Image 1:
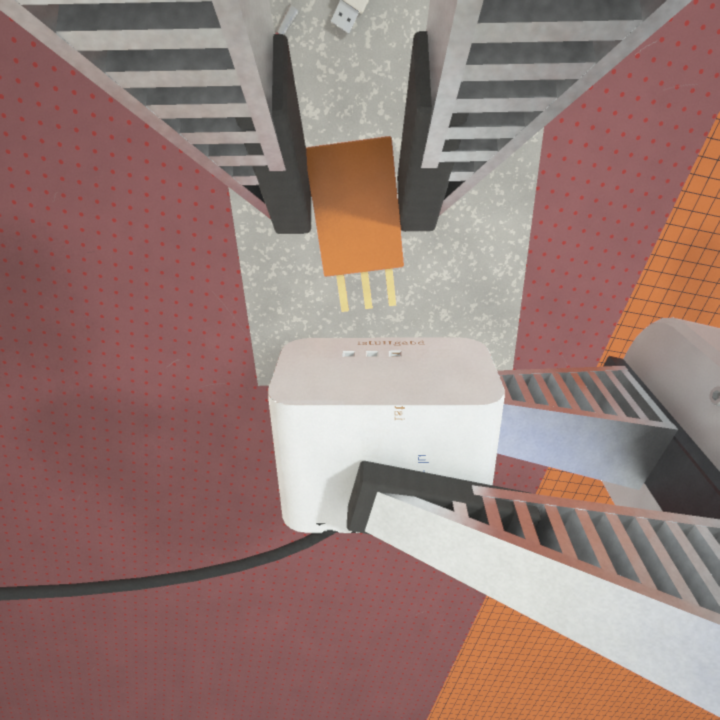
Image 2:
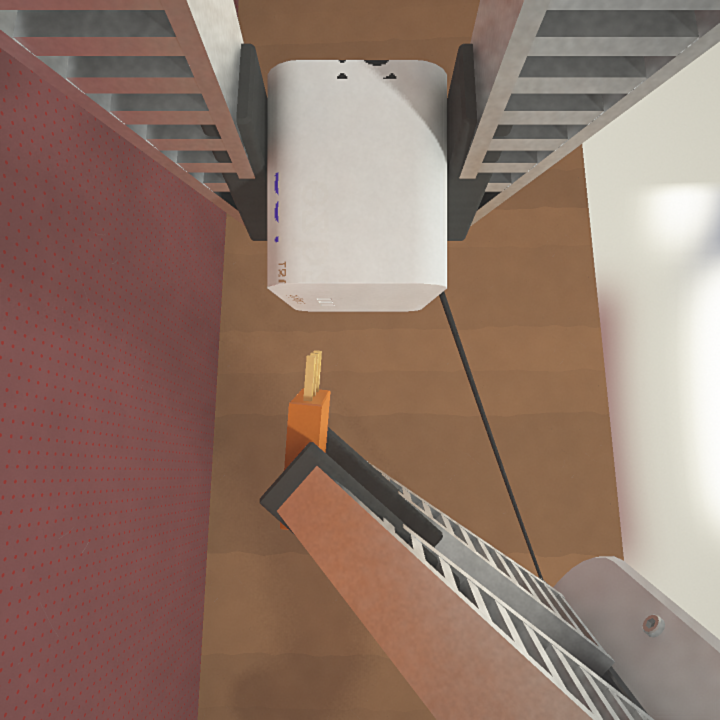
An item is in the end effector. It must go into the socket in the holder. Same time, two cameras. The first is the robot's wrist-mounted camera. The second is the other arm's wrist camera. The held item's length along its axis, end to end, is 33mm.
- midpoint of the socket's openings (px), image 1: (372, 353)
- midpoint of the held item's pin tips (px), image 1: (368, 307)
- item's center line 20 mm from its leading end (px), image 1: (356, 211)
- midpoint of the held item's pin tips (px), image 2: (314, 353)
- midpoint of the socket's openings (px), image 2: (326, 302)
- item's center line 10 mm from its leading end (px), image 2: (310, 403)
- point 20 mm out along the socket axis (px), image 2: (326, 404)
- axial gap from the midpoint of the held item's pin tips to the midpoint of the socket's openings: 10 mm
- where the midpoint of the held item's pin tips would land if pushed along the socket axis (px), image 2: (314, 302)
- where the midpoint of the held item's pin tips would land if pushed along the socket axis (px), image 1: (369, 348)

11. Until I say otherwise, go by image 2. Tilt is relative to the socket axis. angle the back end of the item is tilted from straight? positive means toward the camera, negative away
-7°

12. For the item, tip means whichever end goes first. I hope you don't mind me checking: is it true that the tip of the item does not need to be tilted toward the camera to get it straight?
Yes

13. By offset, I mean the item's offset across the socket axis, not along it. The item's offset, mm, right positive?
-2 mm

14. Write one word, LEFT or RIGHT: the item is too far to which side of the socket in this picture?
LEFT

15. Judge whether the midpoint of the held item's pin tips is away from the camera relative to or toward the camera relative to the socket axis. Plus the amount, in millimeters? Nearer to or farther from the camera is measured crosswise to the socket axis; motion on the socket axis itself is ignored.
1 mm away

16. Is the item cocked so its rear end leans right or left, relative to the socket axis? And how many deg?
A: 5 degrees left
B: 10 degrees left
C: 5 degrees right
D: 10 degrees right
A
